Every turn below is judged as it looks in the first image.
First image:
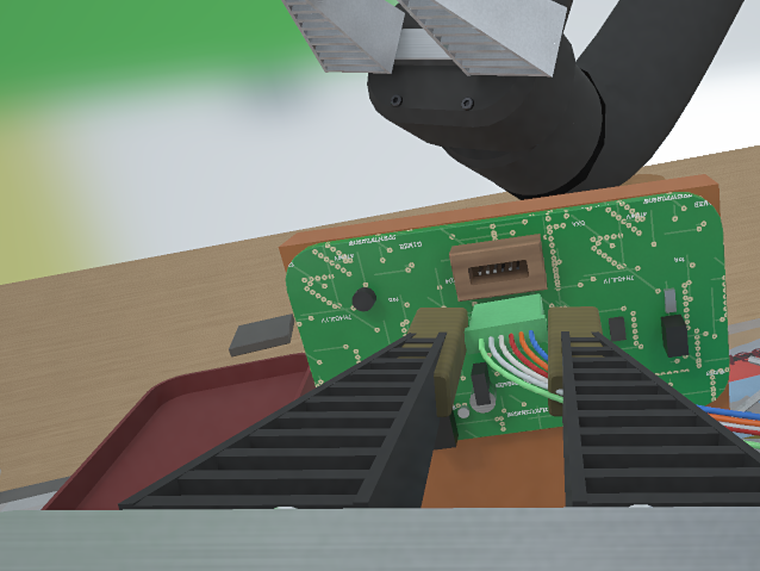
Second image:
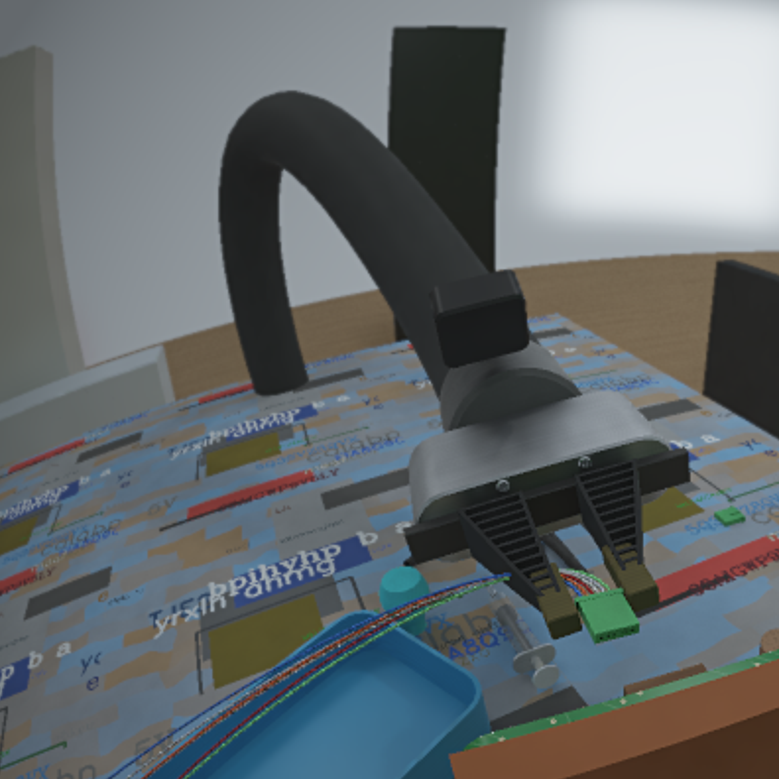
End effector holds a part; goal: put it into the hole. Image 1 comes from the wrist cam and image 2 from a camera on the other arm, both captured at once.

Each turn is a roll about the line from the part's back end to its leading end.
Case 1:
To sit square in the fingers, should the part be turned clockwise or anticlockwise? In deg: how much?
Clockwise, 9°
